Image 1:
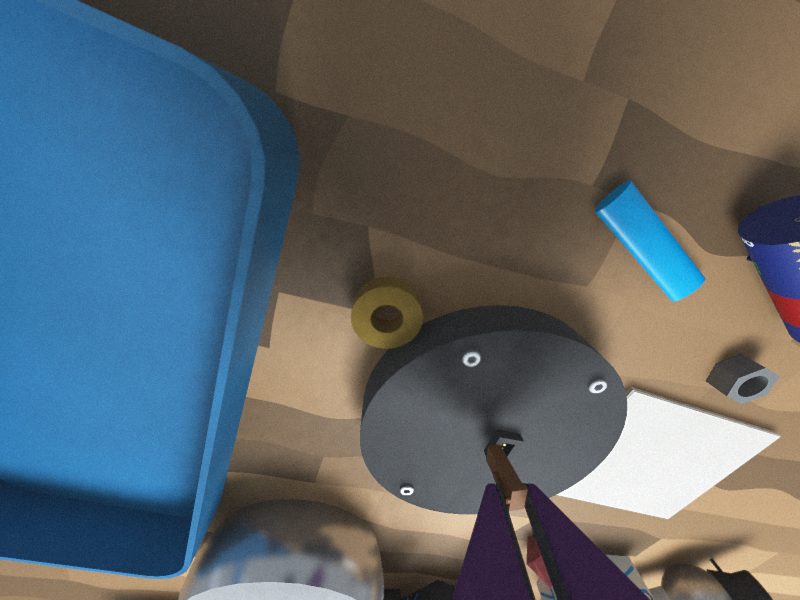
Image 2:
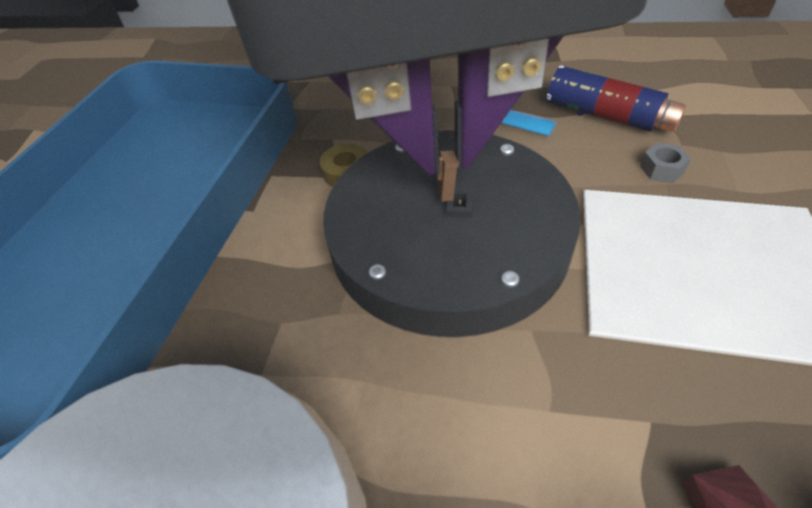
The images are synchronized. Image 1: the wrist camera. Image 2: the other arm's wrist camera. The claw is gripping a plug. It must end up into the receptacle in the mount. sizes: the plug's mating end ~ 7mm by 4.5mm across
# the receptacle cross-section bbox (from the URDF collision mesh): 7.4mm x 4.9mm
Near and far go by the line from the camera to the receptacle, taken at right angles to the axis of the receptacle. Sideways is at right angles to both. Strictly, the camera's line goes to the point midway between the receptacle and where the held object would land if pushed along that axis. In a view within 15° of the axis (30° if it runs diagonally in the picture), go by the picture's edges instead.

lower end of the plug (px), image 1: (492, 451)
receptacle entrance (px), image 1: (504, 450)
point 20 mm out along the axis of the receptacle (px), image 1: (529, 511)
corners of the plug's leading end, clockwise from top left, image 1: (487, 445), (499, 443), (497, 458), (485, 459)
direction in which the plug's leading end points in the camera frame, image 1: [-0.13, -0.32, 0.94]
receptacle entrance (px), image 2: (460, 199)
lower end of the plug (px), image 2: (445, 196)
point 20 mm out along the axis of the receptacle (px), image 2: (461, 158)
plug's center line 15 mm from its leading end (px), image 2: (448, 162)
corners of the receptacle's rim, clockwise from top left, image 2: (454, 193), (466, 193), (466, 206), (453, 206)
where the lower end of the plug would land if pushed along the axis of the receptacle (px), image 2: (445, 199)
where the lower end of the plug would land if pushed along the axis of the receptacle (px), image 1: (491, 447)
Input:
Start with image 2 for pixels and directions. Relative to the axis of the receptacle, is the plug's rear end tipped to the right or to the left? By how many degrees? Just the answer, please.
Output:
right, 4.6°
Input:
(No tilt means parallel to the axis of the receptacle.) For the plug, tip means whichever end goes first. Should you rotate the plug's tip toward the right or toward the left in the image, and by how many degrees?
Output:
Toward the right, 4.6°
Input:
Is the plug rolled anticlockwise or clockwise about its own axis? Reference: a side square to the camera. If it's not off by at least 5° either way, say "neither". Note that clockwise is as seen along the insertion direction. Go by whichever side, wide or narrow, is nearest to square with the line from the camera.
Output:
anticlockwise
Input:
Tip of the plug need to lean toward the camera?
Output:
No
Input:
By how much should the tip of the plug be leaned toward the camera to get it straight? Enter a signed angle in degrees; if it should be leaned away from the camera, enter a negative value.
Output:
-7.6°
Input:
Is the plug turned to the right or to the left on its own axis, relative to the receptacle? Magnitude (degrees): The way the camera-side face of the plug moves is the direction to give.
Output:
right, 15.9°
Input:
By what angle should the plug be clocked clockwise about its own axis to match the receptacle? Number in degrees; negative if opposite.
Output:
15.9
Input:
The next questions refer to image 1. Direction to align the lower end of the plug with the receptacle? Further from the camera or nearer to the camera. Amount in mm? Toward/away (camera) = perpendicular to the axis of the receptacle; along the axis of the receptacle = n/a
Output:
further, 3.5 mm
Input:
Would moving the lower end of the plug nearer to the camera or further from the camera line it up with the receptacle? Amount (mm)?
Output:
further, 3.5 mm
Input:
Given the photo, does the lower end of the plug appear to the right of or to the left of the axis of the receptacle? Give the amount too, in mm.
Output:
left, 4.4 mm
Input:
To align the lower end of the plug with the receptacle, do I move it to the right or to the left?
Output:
right
